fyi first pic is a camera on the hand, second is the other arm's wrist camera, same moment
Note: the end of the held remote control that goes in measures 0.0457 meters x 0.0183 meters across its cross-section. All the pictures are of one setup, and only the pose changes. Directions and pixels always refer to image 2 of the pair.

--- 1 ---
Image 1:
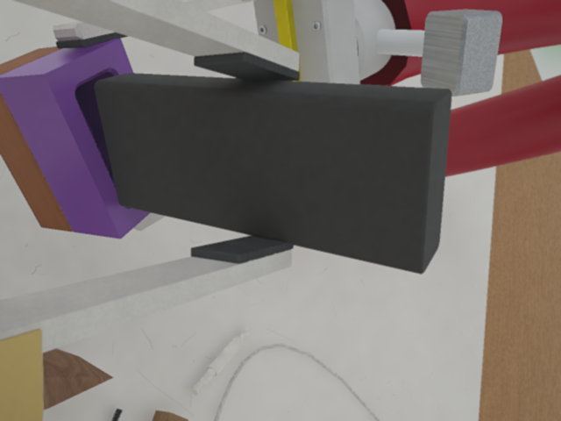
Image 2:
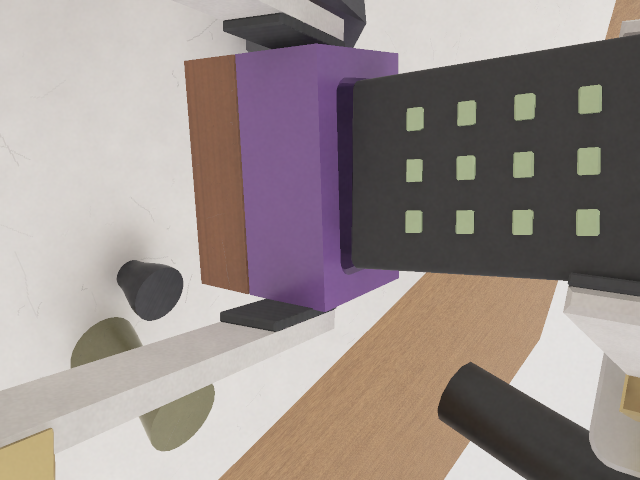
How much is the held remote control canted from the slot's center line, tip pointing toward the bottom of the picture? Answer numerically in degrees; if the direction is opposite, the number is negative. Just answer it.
4.7
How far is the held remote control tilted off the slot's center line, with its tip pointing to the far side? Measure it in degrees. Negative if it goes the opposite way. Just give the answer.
-2.2
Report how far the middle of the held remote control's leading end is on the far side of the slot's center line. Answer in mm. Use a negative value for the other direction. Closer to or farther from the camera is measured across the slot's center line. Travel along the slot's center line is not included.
0.0
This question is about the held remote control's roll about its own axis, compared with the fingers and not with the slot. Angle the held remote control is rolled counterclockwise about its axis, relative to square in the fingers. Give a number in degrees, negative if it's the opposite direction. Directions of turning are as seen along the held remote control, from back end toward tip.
19.7
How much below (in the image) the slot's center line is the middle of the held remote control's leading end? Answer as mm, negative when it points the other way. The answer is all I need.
-0.1
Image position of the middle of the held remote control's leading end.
[370, 176]
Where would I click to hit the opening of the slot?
[363, 176]

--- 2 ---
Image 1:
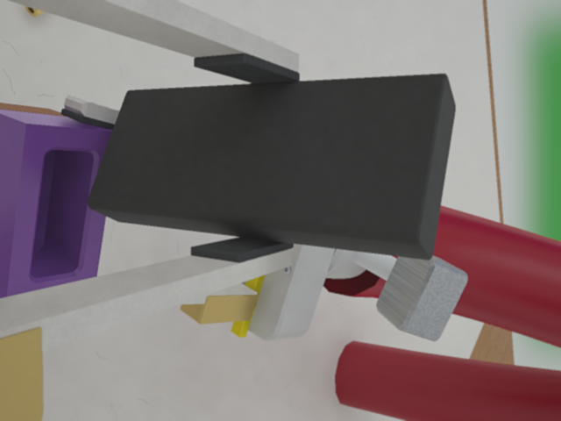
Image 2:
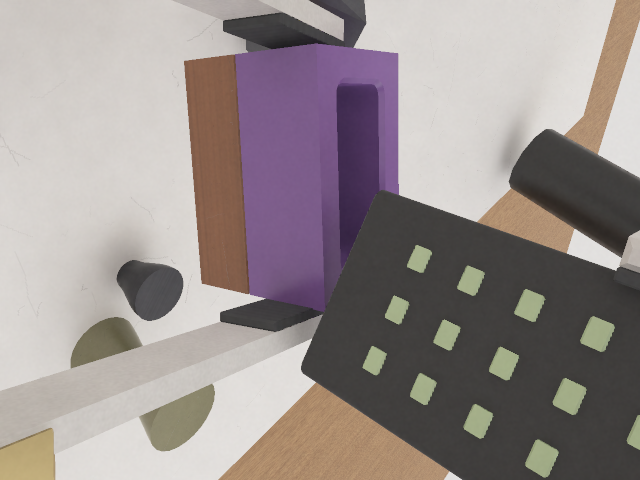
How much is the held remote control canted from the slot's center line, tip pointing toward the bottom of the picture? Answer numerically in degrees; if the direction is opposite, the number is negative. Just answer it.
-13.1
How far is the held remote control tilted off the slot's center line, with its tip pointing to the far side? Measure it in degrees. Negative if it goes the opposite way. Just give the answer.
1.5
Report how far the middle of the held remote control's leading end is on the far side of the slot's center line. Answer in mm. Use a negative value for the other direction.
-9.0
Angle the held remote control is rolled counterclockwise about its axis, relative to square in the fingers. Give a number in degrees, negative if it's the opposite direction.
-24.2
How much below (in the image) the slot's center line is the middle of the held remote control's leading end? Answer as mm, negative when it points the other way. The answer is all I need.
26.9
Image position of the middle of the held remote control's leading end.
[357, 286]
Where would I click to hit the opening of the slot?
[363, 176]
